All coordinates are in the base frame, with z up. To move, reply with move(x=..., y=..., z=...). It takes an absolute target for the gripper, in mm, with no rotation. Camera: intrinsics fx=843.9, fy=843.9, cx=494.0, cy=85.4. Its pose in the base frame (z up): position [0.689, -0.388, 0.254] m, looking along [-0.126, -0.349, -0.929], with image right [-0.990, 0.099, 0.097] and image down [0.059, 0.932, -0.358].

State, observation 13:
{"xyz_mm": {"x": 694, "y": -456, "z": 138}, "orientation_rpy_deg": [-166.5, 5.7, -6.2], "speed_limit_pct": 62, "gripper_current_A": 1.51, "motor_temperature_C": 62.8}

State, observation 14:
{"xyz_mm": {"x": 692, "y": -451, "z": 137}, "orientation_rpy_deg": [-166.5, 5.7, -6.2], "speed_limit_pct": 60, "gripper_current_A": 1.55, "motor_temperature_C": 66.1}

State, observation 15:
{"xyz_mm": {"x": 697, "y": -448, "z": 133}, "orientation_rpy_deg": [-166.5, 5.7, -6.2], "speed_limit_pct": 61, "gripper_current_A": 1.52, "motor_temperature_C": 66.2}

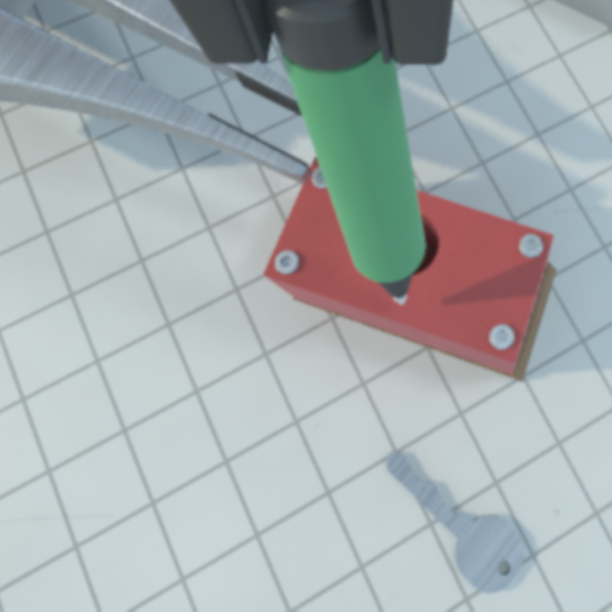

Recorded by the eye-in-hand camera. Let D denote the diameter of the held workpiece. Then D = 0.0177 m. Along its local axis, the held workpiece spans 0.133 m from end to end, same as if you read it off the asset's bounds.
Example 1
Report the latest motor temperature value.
66.2 C
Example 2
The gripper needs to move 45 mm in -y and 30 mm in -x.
move(x=667, y=-493, z=133)
